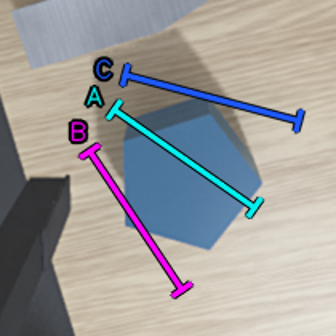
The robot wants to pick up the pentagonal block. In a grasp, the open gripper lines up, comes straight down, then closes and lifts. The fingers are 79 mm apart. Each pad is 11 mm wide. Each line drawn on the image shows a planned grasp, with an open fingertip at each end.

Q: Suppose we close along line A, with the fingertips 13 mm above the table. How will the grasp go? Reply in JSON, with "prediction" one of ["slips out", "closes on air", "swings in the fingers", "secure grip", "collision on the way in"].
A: {"prediction": "secure grip"}
